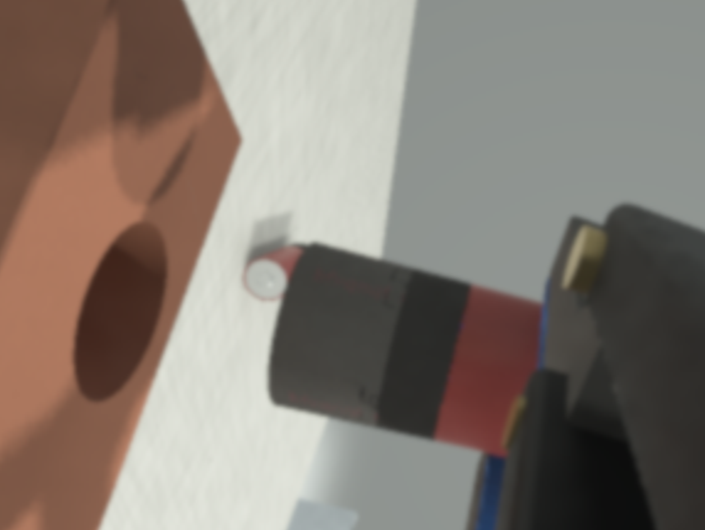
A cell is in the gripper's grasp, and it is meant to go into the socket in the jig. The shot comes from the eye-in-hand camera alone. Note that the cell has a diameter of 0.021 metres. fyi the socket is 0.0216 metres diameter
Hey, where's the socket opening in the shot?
[125, 312]
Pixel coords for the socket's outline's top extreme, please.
[151, 223]
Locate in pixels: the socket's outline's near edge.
[81, 302]
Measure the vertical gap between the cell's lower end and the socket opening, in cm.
1.7
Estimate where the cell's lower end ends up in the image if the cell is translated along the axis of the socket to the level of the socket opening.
[145, 281]
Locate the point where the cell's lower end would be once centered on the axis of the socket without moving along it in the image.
[279, 354]
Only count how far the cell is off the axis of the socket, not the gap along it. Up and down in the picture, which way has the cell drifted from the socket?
Up
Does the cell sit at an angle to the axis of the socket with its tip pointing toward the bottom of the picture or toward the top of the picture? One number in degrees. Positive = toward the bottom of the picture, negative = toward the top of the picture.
2
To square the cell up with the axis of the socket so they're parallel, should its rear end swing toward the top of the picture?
no
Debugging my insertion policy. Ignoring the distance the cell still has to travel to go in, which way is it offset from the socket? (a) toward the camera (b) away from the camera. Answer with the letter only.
b
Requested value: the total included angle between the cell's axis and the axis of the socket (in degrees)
3
